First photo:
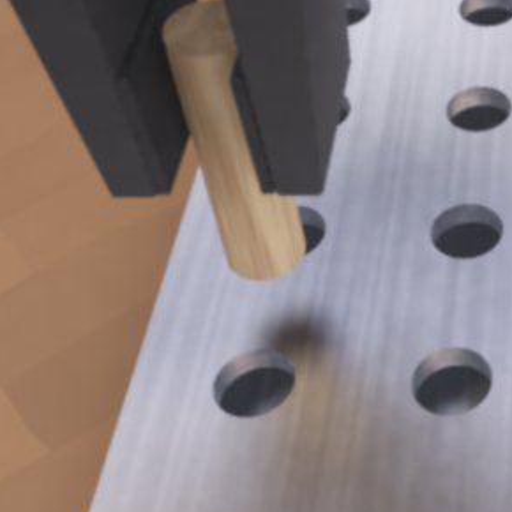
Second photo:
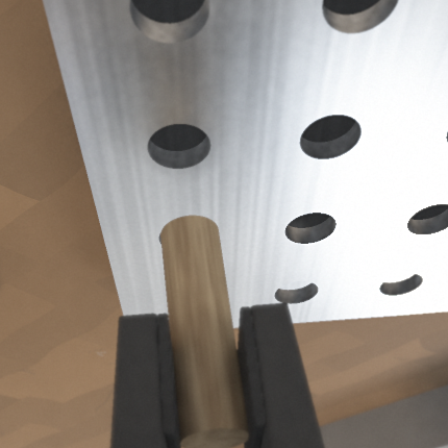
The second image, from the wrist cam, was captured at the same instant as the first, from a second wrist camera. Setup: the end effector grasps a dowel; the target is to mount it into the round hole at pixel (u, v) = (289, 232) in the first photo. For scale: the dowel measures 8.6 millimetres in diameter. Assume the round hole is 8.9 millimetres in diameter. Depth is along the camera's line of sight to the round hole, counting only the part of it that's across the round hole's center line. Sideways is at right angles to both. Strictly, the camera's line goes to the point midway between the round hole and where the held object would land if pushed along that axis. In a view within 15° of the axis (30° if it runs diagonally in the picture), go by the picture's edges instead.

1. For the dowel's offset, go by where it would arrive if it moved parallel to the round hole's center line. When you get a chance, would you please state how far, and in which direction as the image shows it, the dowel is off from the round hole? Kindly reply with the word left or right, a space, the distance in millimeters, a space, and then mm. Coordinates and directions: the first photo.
left 3 mm
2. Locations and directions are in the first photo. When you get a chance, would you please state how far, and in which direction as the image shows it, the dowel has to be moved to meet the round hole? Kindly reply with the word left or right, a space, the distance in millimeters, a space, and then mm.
right 3 mm
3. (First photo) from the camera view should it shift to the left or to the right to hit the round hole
to the right
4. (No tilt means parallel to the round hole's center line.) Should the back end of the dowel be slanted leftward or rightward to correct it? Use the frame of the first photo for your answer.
It should be slanted leftward.
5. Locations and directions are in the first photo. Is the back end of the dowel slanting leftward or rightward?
It slants rightward.
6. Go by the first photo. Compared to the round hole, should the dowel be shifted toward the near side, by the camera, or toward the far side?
Toward the far side, 9 mm.
